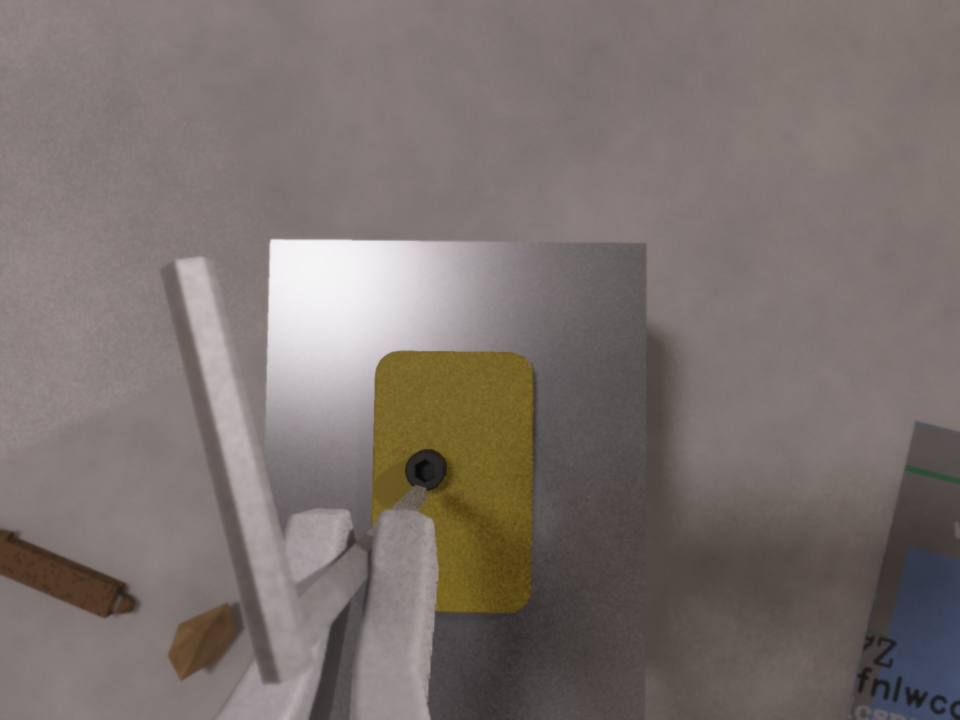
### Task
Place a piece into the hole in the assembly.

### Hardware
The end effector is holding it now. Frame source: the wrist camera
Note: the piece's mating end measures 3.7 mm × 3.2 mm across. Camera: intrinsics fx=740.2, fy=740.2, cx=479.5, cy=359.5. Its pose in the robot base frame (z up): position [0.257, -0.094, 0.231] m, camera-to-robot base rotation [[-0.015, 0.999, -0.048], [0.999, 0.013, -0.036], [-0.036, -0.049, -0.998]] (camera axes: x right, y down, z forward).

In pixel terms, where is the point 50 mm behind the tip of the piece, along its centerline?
(363, 555)
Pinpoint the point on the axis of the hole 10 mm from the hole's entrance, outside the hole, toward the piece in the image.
(418, 476)
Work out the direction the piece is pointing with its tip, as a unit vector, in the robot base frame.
[0.00, 0.00, -1.00]
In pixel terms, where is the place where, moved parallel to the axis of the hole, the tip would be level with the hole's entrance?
(424, 487)
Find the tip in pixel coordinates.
(418, 494)
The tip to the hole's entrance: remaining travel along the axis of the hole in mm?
Unclear when looking along the axis: roughly 1 to 17 mm. A side view would settle it.
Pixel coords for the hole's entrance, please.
(424, 470)
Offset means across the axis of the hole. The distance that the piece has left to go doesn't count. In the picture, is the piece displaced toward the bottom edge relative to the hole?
Yes
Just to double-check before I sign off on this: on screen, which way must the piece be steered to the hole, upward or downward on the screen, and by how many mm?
Upward, 3 mm
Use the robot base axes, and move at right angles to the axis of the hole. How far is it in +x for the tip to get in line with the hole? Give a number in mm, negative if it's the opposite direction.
-3
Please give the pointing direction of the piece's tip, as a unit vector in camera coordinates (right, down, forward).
[0.04, 0.05, 1.00]
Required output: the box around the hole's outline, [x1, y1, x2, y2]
[414, 459, 435, 482]
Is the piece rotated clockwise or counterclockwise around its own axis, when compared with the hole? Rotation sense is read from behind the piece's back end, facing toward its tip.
counterclockwise
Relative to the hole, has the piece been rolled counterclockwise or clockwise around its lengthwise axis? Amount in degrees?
counterclockwise, 16 degrees
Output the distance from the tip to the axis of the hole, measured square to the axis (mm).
3 mm
